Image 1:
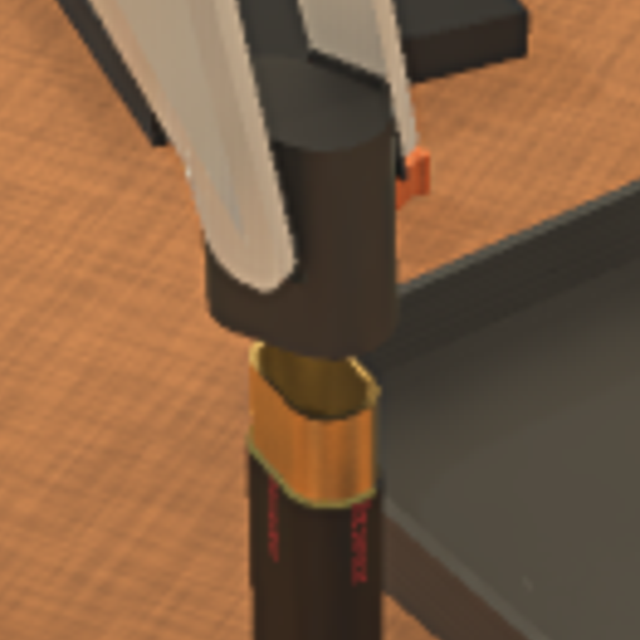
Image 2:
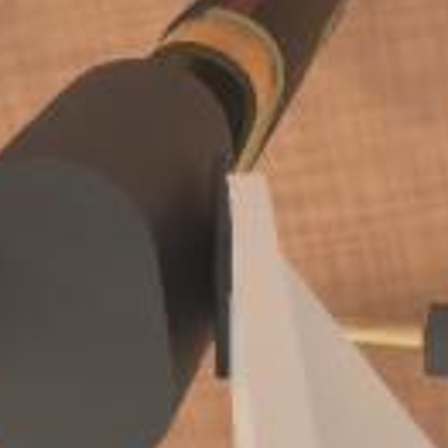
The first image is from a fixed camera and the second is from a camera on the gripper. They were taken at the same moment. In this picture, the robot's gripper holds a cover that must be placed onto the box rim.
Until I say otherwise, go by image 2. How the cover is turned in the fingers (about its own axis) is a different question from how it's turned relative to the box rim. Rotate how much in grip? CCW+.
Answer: -8.2°

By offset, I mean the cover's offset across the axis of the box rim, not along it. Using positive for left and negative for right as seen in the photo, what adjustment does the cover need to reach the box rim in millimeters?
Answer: -0.8 mm

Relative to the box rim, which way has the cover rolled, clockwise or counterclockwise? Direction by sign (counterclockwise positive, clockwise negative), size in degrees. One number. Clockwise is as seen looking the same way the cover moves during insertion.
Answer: +29.6

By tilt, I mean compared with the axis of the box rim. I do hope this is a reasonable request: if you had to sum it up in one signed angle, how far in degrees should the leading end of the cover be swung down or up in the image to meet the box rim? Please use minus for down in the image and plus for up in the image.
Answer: -1.6°

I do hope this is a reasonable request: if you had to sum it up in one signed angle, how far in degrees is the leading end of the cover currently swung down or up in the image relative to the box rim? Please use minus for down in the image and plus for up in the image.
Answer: +1.6°

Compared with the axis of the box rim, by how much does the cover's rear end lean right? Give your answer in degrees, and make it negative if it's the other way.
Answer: -0.7

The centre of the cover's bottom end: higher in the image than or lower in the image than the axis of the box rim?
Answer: lower

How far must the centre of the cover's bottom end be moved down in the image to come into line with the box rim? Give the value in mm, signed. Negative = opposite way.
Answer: -2.3
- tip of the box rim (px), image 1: (313, 373)
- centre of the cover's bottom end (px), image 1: (302, 312)
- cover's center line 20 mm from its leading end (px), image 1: (297, 183)
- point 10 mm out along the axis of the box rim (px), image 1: (312, 311)
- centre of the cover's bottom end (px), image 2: (147, 196)
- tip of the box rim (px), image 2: (174, 148)
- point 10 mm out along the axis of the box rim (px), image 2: (153, 176)
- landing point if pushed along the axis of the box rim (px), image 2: (165, 172)
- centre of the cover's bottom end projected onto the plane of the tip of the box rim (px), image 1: (303, 363)

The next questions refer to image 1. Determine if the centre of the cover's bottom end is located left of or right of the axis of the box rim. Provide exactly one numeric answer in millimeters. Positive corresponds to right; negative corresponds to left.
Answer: -1.3
